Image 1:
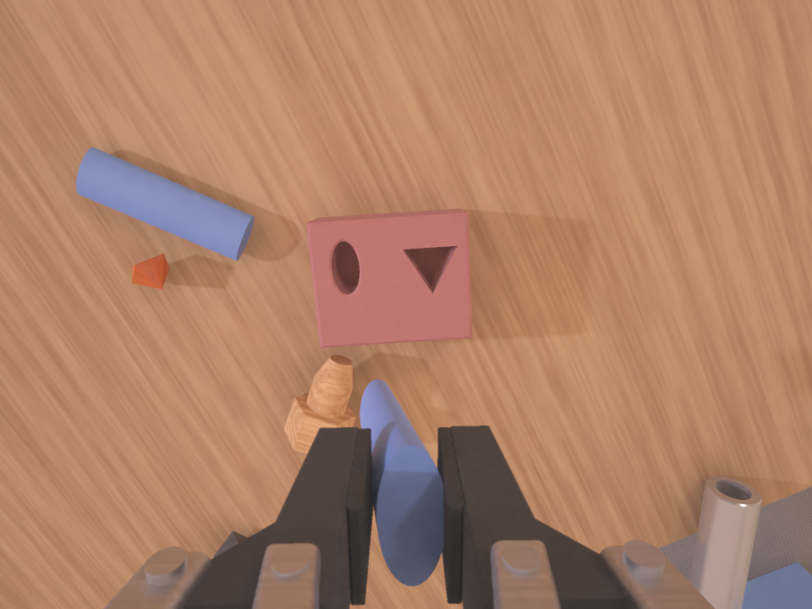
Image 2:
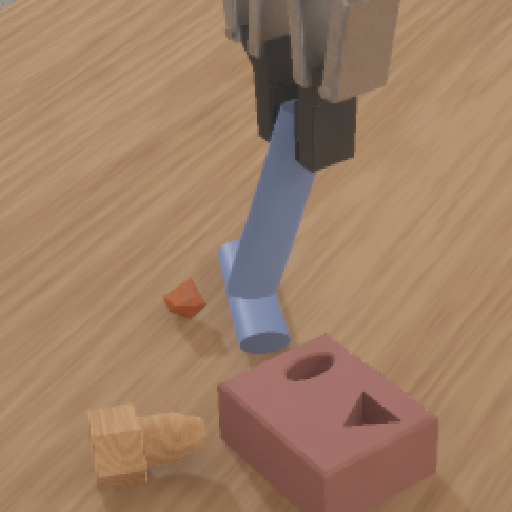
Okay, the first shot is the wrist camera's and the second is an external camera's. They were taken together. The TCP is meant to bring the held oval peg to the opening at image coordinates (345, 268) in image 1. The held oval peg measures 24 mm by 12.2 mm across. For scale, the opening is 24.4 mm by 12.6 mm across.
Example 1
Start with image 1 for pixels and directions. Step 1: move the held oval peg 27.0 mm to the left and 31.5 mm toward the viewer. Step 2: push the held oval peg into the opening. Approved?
No. Tilt the held oval peg's tail end 3 deg to the left and 17 deg away from the viewer, pivoting on its tip. Roll it 3 deg anticlockwise, as seen from its tail end. Then make that move, and slide it straight in.
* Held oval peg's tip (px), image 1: (378, 414)
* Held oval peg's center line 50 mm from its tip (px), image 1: (393, 461)
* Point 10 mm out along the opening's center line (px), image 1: (342, 273)
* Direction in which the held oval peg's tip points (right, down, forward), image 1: [-0.13, 0.03, 0.99]
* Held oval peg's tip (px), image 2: (251, 289)
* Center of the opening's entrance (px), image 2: (309, 366)
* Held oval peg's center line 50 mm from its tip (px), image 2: (287, 177)
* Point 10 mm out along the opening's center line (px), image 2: (309, 347)
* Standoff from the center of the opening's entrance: 64.8 mm
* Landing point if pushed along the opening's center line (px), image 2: (257, 420)
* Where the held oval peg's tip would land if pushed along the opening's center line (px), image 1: (384, 348)
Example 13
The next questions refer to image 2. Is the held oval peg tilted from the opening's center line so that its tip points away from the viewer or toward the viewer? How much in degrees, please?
Toward, 2 deg
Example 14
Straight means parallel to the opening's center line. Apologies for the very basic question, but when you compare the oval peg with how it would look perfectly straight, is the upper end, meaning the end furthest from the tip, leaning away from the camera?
Yes
